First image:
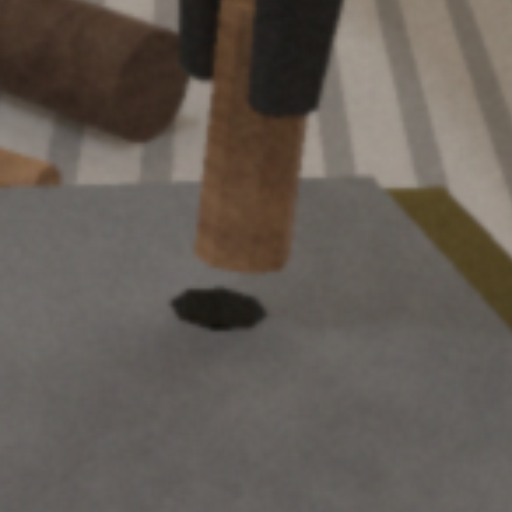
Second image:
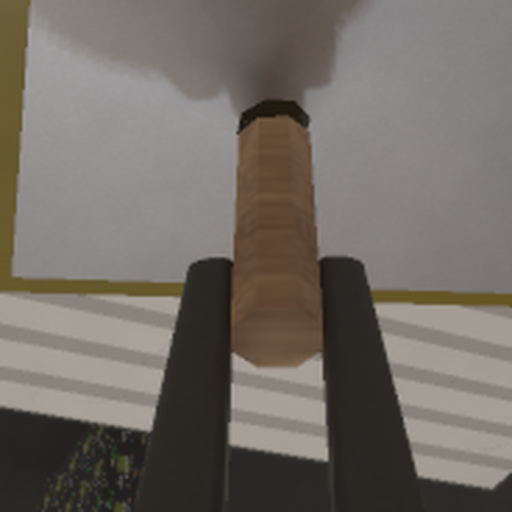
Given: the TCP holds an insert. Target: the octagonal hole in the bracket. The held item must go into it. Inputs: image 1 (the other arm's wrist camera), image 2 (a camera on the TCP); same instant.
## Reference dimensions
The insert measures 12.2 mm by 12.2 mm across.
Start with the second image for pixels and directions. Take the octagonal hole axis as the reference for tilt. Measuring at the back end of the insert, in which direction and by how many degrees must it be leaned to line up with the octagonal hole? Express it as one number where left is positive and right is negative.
-5°
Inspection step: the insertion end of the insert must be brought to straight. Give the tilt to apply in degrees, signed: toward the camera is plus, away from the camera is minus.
4°
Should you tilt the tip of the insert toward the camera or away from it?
toward
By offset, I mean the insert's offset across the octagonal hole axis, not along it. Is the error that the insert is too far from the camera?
No
